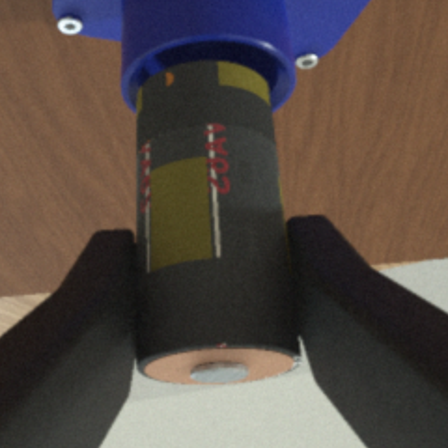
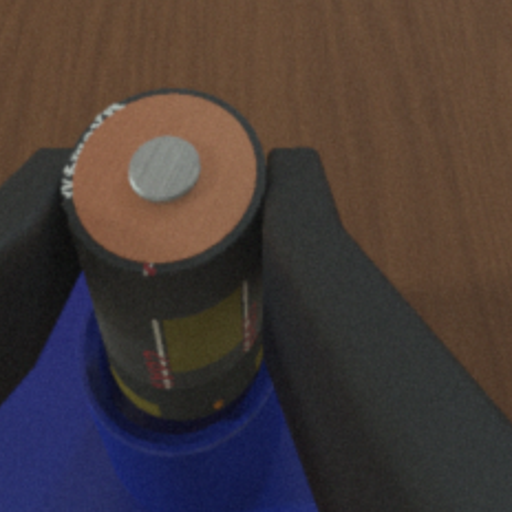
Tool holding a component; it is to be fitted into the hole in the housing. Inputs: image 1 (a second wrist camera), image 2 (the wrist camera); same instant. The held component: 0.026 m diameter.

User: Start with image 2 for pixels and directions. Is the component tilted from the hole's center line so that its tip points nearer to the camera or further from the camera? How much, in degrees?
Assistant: 0 deg
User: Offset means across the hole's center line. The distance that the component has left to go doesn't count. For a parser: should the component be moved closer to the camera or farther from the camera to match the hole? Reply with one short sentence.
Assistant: It should be moved farther from the camera.
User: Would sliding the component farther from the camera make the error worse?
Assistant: No
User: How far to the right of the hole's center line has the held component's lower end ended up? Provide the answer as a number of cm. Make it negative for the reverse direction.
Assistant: 0.11
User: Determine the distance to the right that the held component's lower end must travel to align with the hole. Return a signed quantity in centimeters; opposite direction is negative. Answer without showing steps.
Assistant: -0.11
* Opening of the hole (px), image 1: x=208, y=89
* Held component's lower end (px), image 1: x=203, y=97
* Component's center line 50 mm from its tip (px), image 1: x=219, y=368
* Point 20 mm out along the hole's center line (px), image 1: x=216, y=181
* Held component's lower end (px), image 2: x=187, y=331
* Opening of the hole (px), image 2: x=181, y=334
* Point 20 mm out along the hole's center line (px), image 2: x=171, y=281
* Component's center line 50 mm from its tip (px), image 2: x=165, y=171
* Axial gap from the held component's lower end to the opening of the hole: 0.20 cm
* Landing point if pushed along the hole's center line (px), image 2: x=188, y=336
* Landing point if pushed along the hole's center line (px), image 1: x=202, y=88
